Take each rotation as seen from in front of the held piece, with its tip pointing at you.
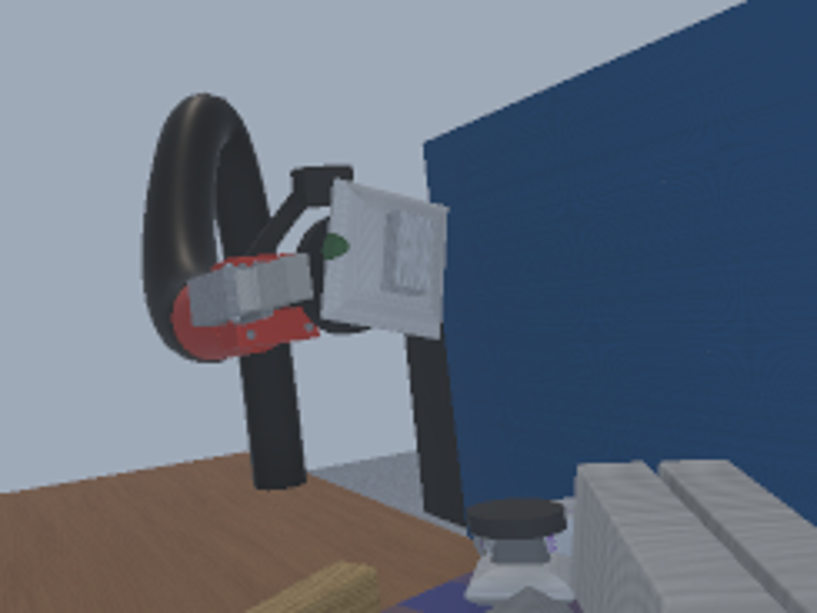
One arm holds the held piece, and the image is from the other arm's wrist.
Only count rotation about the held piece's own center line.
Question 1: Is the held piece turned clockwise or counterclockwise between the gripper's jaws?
clockwise
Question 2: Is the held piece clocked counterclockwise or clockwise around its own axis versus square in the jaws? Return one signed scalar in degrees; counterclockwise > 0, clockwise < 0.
-15
